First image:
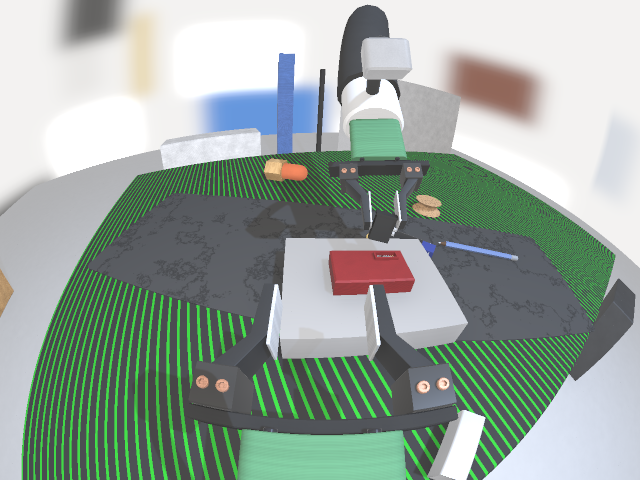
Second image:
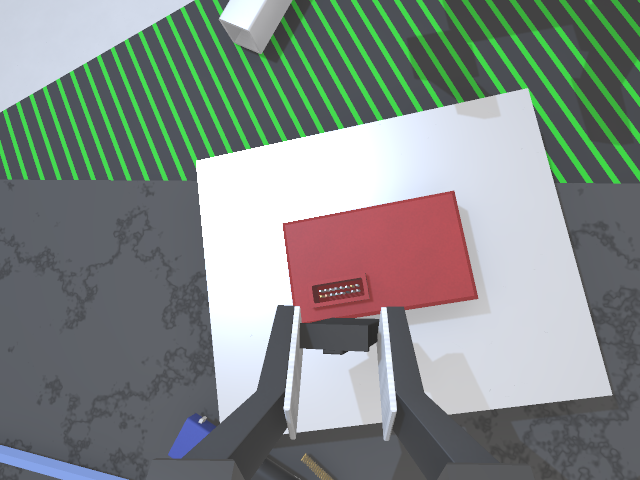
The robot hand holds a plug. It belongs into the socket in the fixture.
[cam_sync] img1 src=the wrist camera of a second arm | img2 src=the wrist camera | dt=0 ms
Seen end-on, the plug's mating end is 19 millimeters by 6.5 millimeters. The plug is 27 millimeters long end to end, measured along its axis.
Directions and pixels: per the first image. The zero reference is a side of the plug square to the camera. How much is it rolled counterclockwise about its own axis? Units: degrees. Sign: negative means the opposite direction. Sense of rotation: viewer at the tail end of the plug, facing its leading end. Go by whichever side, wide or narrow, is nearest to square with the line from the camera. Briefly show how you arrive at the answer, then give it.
Across its leading end, its midline runs from (367, 237) to (387, 241)
Square to the camera, that would run from (368, 235) to (387, 243)
So it's rolled about 17° counterclockwise
So: 17
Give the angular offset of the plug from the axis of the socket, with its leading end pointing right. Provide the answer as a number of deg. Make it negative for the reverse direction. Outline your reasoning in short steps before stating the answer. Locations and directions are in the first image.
Leading end at (377, 239)
20 mm back along its center line: (384, 220)
If it were straight, that would be at (381, 220)
The difference has a component of 3.2 px right
At about 1.13 px/mm, that's 3.2 / 1.13 = 2.8 mm
Its tail end leans asin(2.8 / 20) = 8° that way, so its leading end points left
So: -8
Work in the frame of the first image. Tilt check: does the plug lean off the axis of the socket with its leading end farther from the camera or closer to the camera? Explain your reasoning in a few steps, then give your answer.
If it were straight, the plug would be seen about 58° from end-on
It's seen about 62° from end-on
Its tail end leans 62 - 58 = 4° farther from the camera, so its leading end points closer to the camera
So: Closer
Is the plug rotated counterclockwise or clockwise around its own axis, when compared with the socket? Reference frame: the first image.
Clockwise
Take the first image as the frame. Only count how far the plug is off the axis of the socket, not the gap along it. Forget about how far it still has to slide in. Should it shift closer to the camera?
Yes
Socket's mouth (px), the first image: (386, 254)
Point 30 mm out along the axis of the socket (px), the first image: (393, 225)
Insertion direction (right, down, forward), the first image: [-0.05, 0.82, 0.56]
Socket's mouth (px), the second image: (337, 290)
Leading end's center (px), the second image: (356, 327)
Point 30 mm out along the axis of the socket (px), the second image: (322, 287)
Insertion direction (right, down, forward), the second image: [0.16, 0.16, 0.97]
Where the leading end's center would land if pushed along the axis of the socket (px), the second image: (358, 326)
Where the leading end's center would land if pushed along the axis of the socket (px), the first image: (376, 245)
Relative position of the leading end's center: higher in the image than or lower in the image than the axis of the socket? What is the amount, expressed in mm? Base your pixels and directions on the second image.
Lower, 13.0 mm
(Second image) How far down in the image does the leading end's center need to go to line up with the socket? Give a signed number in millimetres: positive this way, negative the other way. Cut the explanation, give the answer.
-13.0
